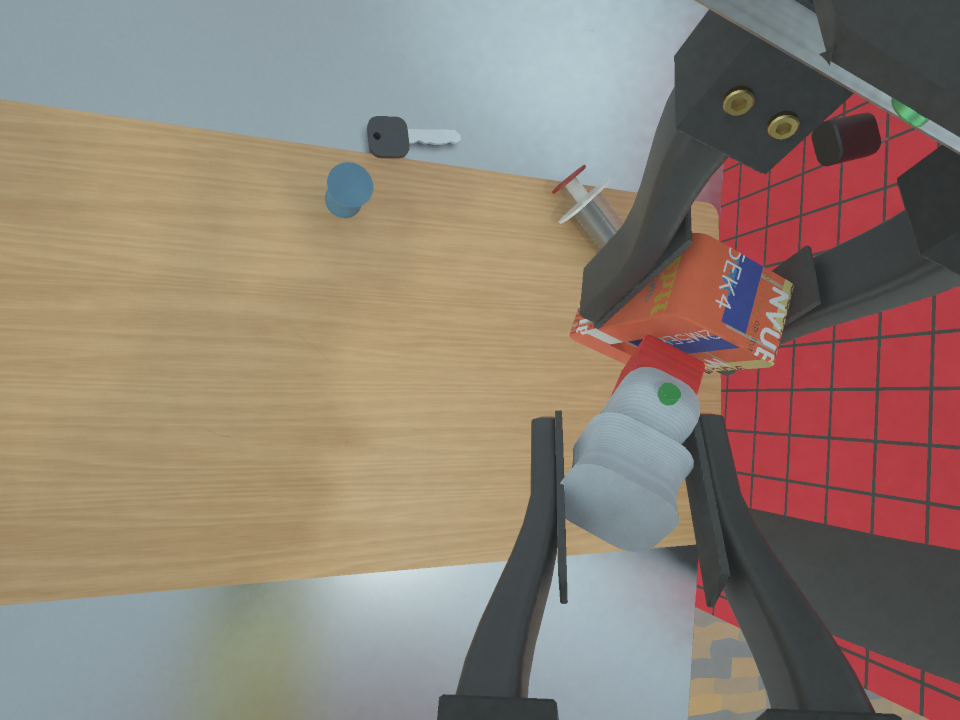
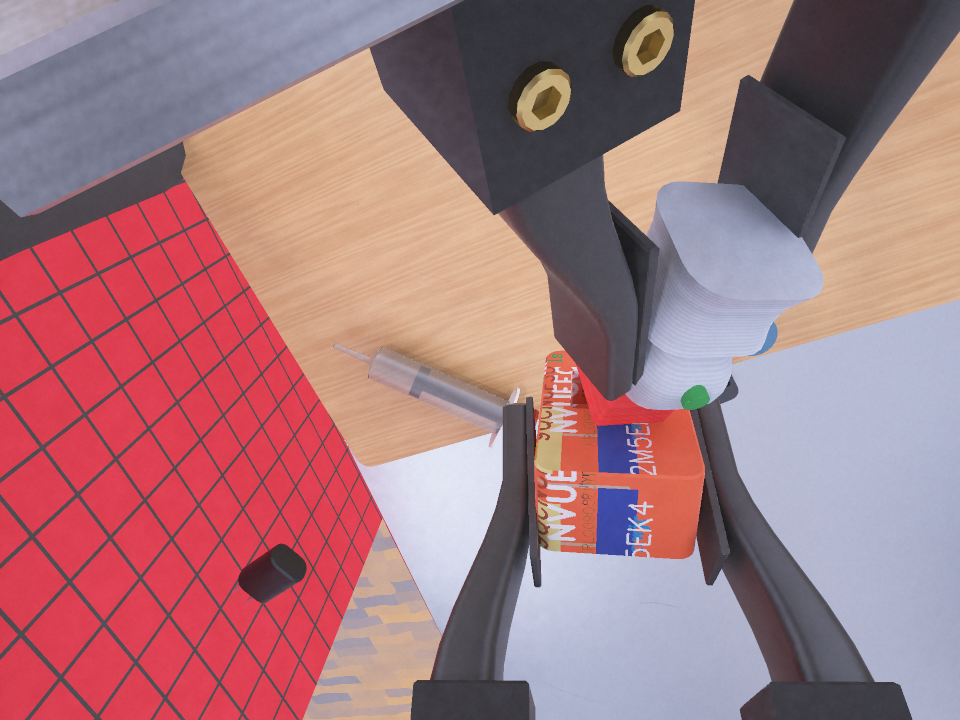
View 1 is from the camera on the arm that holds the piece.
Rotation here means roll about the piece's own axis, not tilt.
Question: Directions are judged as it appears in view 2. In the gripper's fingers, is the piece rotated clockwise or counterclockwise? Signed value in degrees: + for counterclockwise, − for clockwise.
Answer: -22.0
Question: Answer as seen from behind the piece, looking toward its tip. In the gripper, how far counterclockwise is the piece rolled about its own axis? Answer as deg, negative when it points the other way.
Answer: -22.0
